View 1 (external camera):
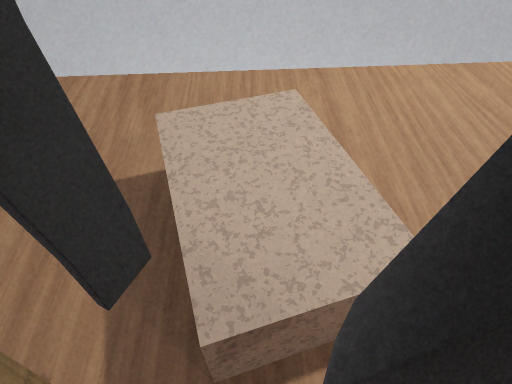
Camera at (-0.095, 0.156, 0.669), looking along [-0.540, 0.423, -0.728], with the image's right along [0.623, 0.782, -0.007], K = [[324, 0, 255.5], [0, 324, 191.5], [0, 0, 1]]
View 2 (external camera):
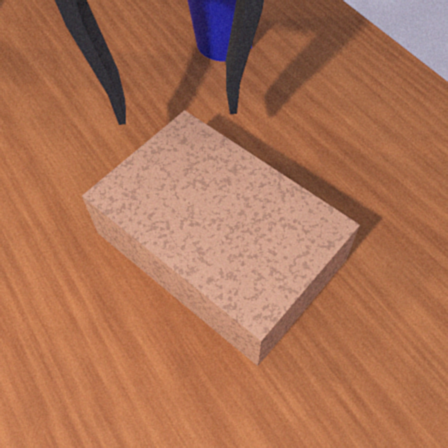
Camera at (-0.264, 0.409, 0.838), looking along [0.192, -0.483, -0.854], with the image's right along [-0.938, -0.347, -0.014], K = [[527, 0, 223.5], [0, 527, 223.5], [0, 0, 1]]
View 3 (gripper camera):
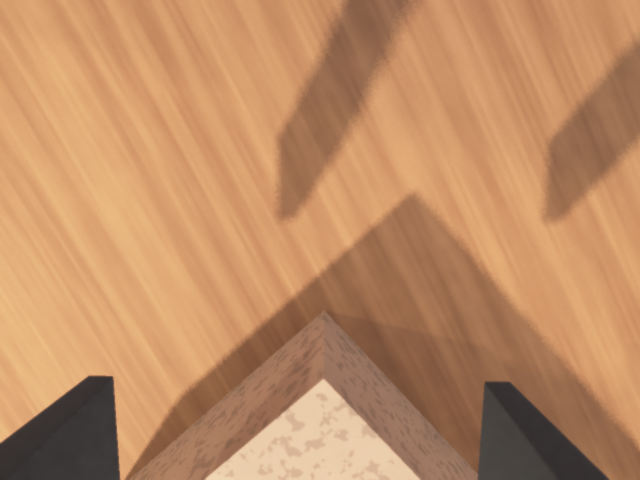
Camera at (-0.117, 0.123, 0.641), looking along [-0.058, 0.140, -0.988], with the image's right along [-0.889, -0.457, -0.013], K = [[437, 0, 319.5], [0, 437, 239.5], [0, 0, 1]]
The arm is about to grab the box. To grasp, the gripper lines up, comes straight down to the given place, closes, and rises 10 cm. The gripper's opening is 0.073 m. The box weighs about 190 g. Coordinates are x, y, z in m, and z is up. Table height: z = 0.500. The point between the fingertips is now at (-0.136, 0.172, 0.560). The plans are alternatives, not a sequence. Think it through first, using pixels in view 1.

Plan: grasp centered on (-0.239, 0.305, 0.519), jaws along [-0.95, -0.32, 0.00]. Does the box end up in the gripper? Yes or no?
Open fingertips: (253, 116) and (337, 147)
Their height above the table: 0.019 m
Way in: clear.
The fingers overlap it by 0.031 m from their tips.
They meet a corner or a slope.
That's too steep for friction to hold.
Answer: No

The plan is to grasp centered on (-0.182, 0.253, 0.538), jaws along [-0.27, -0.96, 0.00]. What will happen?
Open fingertips: (236, 204) and (351, 168)
Their height above the table: 0.038 m
Way in: a finger hits the box at (242, 207).
Answer: A finger hits the box on the way in.
